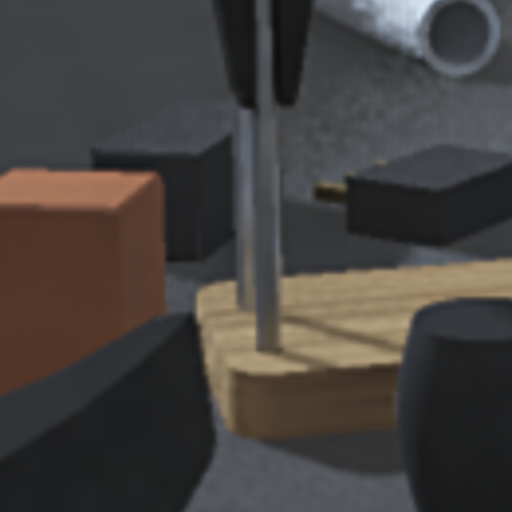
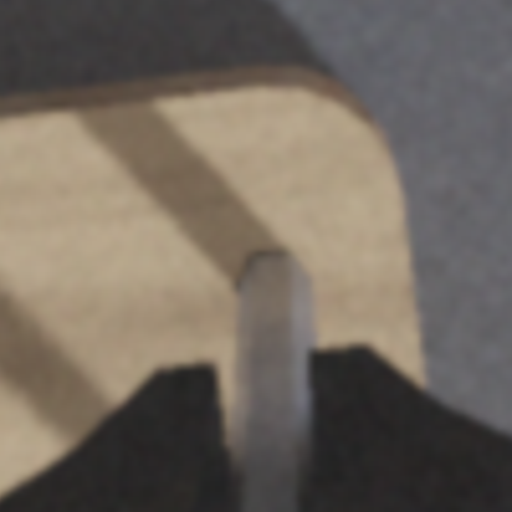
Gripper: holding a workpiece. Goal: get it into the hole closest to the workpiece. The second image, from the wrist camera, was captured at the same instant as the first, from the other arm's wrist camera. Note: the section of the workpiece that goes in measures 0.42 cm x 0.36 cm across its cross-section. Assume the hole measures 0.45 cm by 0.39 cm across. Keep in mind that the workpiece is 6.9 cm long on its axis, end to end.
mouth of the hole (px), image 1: (270, 349)
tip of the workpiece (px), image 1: (269, 349)
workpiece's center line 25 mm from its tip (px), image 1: (266, 197)
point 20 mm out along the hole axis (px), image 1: (267, 229)
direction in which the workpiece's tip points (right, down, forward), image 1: [0.00, 0.98, 0.19]
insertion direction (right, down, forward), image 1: [0.00, 0.98, 0.19]
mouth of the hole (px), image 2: (273, 284)
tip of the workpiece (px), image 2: (275, 285)
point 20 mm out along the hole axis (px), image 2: (273, 360)
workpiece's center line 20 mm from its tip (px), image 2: (275, 361)
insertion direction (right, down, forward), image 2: [0.05, -0.11, 0.99]
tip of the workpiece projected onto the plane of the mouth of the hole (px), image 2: (275, 284)
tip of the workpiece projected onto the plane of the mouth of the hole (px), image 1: (269, 349)
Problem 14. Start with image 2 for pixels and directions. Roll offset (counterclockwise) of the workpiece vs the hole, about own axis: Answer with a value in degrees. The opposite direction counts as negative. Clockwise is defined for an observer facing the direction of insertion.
0.0
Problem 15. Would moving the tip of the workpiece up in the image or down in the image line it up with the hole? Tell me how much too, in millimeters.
0.0 mm
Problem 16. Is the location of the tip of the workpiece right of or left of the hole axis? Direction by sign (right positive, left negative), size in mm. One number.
0.1
